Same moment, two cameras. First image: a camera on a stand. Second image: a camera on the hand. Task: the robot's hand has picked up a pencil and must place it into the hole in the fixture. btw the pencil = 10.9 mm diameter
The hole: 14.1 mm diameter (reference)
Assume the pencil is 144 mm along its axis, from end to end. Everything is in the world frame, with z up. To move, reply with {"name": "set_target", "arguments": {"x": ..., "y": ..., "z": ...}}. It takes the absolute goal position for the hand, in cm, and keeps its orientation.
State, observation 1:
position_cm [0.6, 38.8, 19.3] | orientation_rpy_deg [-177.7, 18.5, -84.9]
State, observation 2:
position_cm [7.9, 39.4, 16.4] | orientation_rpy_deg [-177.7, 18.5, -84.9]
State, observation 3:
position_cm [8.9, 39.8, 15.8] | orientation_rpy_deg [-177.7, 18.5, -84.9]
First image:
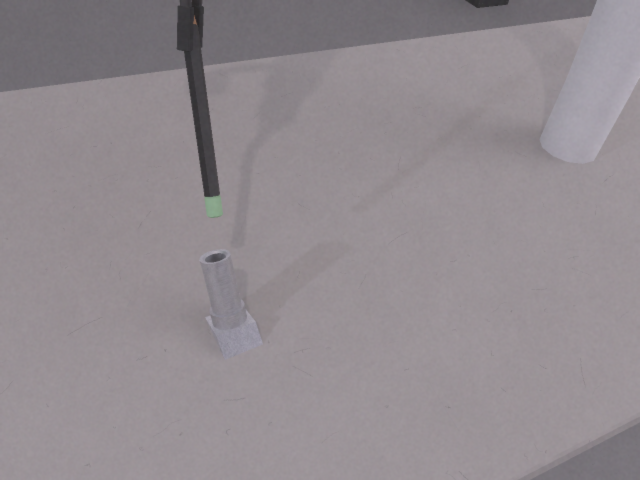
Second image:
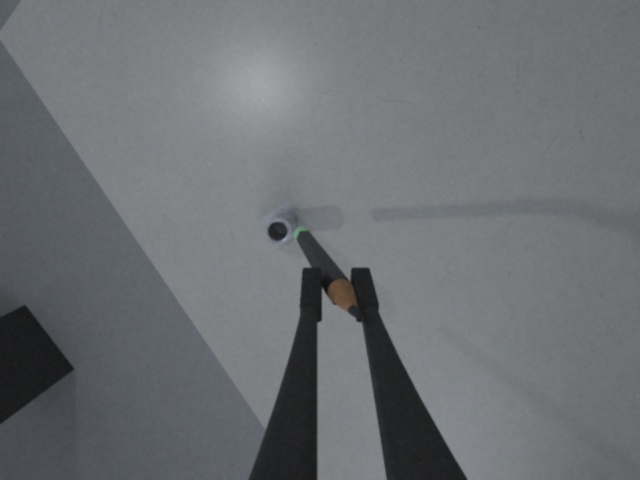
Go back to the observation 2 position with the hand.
{"name": "set_target", "arguments": {"x": 7.9, "y": 39.4, "z": 16.4}}
